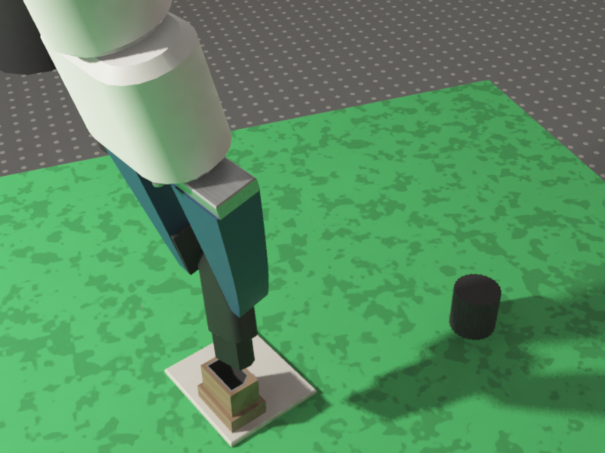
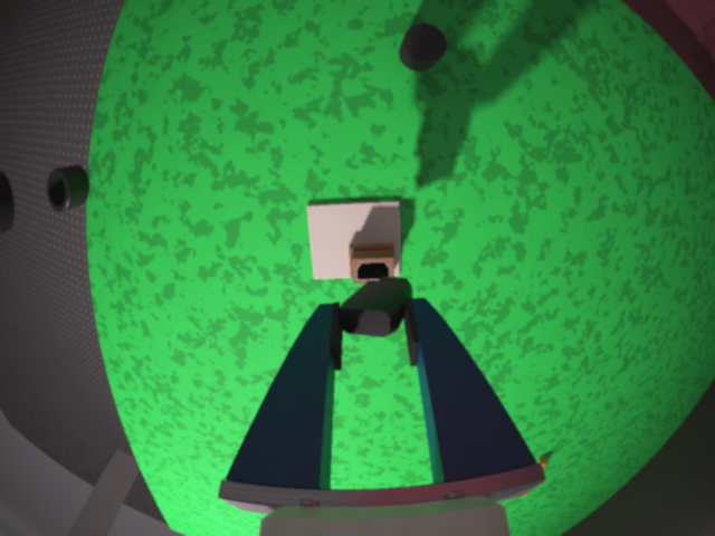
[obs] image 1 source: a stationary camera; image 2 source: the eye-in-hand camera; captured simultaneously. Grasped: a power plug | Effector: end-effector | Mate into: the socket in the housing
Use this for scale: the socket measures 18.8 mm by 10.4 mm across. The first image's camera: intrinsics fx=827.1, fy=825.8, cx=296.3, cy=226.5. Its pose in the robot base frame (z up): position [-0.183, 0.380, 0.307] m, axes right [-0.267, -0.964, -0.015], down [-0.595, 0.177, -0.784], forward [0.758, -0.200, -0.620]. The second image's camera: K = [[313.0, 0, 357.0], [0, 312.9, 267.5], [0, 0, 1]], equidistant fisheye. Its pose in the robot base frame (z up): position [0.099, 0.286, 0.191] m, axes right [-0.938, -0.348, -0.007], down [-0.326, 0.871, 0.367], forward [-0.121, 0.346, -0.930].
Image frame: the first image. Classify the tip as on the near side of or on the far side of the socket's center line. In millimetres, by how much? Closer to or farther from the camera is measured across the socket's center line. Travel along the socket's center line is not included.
9.9 mm to the near side
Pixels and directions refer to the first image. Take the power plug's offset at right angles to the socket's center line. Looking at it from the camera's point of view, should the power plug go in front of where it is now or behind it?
behind
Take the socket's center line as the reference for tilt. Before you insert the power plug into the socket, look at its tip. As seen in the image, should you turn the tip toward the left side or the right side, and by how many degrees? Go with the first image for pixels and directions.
The left side, 3 degrees
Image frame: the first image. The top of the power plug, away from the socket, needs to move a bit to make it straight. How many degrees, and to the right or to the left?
3° to the right
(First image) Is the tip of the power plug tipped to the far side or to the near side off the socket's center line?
near side
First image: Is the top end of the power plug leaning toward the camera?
No
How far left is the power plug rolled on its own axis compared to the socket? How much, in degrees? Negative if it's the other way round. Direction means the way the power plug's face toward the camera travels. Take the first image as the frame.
-2
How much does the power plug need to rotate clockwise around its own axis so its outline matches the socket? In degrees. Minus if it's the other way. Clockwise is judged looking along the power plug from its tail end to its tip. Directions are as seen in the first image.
2
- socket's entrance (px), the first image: (229,372)
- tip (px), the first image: (237,360)
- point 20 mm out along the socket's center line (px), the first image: (226,341)
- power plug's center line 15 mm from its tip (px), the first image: (232,328)
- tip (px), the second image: (394,286)
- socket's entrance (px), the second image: (373,271)
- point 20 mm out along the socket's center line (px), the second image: (374,285)
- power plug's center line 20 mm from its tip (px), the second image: (384,298)
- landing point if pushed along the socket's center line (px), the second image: (391,273)
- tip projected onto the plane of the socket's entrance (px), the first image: (239,388)
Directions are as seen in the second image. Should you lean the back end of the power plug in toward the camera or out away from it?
away
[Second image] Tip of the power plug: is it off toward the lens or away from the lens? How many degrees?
Away from the lens, 11°
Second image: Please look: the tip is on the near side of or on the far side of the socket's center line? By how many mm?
3.2 mm to the far side
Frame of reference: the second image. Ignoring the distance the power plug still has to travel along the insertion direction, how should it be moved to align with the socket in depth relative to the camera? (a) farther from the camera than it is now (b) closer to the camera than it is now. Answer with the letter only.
b
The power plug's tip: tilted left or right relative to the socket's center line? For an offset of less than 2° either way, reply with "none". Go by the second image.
right
